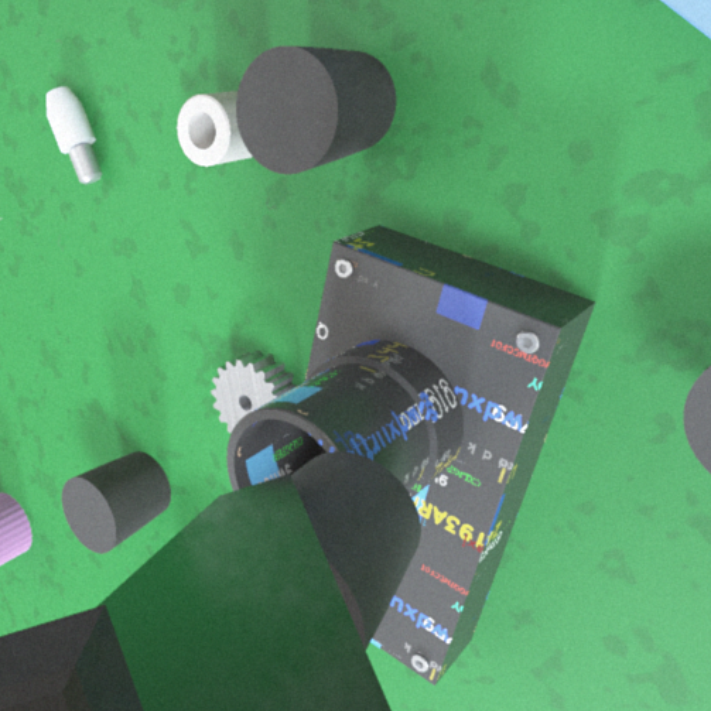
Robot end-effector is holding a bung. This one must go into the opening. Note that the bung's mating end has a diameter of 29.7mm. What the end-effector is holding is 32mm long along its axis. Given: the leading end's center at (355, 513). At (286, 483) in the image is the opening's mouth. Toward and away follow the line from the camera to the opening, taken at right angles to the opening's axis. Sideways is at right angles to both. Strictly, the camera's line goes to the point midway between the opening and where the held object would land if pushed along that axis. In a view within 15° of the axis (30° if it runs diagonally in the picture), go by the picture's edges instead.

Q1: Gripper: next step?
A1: Tilt the bung's tail end 7.0 degrees toward the top of the picture and 3.9 degrees further from the camera, pivoting on its leading end. Move the bung 13.2 mm toward the top of the picture and 17.1 mm further from the camera. Then push it straight in.

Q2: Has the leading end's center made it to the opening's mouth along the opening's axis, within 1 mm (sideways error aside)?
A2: no
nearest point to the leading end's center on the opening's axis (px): (270, 494)
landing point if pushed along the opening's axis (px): (370, 500)
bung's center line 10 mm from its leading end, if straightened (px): (327, 535)
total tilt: 8.0 degrees
